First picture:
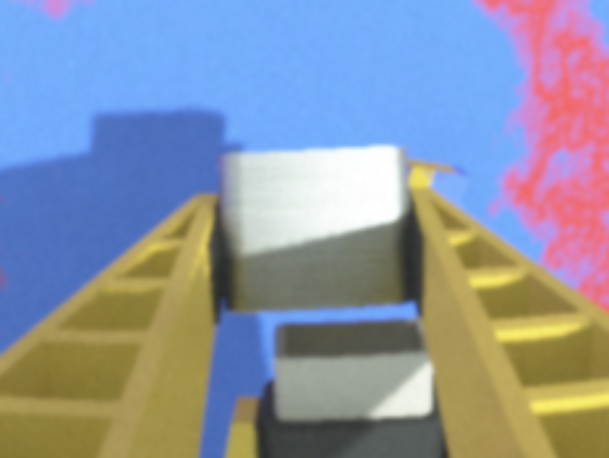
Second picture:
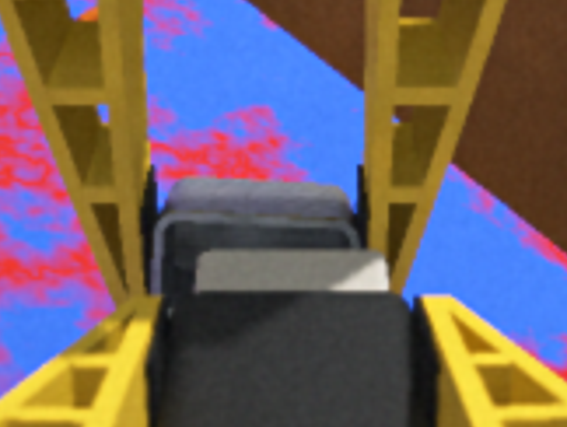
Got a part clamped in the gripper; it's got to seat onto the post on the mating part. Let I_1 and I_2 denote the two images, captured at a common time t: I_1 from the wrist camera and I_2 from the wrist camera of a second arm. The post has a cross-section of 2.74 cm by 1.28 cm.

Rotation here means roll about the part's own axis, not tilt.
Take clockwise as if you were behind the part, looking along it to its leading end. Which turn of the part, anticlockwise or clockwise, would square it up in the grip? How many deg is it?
clockwise, 3°
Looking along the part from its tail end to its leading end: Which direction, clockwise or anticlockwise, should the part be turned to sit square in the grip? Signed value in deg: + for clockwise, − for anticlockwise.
3
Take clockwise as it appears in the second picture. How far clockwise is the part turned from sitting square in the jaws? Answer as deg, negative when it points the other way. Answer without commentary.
3
